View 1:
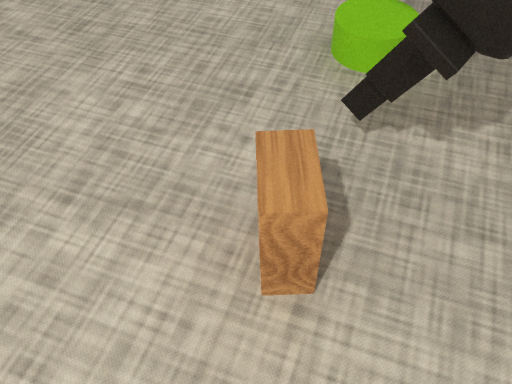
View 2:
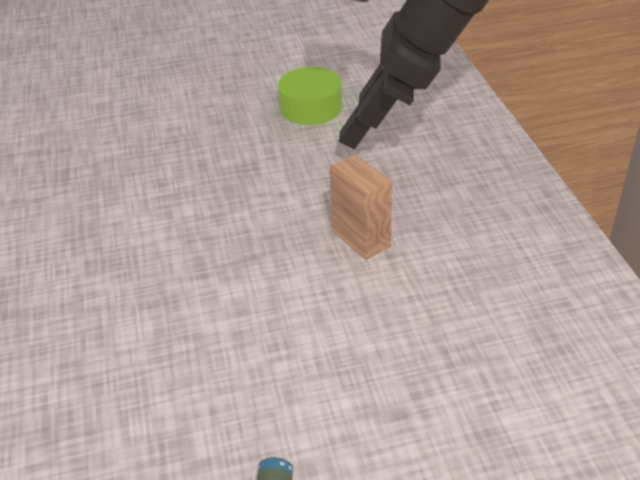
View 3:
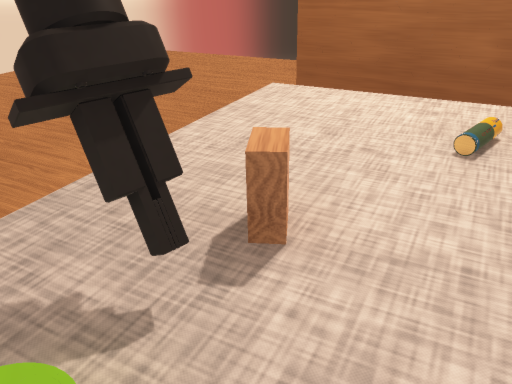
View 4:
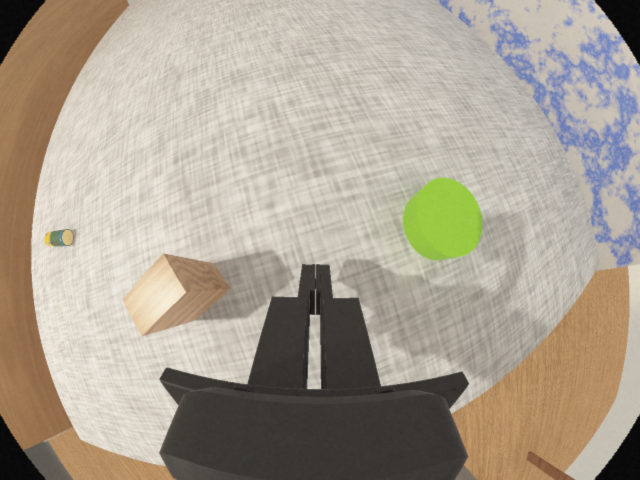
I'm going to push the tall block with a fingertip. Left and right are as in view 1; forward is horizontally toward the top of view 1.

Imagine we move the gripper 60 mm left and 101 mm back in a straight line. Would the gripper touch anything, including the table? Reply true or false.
true
